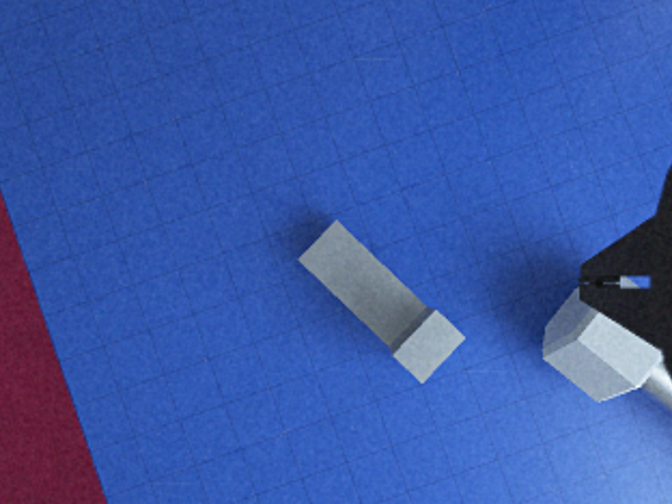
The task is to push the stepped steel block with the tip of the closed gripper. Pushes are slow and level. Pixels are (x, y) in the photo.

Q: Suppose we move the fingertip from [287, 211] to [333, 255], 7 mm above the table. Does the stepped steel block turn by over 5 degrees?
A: No
